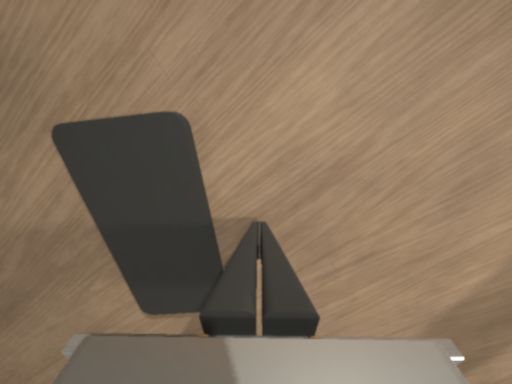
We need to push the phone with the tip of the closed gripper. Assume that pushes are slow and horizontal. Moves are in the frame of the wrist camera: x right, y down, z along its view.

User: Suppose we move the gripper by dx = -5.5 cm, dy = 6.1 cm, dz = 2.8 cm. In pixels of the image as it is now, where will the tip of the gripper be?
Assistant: (190, 297)

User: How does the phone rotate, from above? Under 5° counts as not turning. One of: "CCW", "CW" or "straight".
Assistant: CW
